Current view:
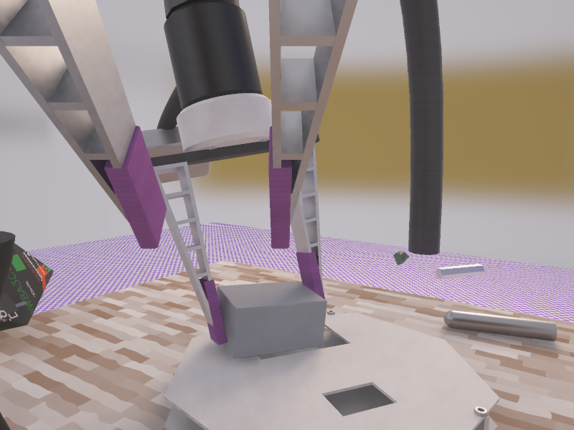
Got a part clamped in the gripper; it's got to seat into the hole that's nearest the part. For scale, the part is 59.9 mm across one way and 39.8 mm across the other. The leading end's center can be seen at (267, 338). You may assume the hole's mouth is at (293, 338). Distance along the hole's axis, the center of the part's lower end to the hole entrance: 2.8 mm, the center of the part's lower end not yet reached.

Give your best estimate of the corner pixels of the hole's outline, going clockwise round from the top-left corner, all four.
(239, 333), (320, 320), (350, 343), (261, 359)
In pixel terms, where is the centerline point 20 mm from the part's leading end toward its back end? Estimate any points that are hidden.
(269, 309)
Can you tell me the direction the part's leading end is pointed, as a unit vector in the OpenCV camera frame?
[-0.08, 0.98, 0.15]
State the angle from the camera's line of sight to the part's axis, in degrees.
65
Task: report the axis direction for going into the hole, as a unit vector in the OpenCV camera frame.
[-0.01, 0.99, 0.12]
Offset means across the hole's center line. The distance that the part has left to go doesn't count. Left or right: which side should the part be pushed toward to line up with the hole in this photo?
right
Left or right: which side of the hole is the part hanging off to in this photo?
left
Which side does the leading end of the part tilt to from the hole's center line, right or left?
left
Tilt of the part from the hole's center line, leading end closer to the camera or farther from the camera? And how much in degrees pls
2 degrees farther
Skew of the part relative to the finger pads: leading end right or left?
left
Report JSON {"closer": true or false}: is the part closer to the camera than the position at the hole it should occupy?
{"closer": true}
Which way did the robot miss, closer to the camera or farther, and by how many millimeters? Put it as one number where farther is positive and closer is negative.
-7.3 mm
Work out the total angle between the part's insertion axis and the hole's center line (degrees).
4
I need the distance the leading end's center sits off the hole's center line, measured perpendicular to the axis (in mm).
18.9
